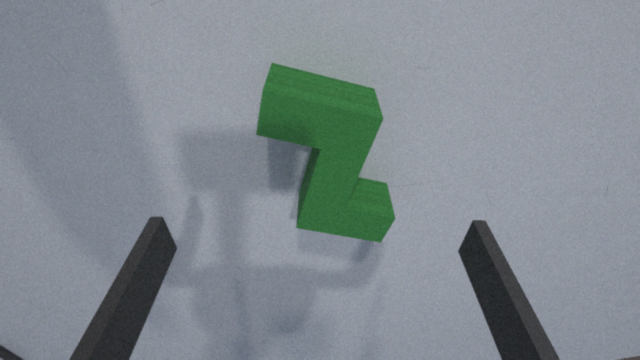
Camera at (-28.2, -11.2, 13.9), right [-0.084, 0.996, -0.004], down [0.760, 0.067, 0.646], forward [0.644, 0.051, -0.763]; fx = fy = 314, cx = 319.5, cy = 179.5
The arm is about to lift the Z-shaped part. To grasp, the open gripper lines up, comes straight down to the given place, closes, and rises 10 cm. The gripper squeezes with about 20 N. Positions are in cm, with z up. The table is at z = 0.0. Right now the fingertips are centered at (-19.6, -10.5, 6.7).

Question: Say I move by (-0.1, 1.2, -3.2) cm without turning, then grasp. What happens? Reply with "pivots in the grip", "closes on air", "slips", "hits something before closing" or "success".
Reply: closes on air
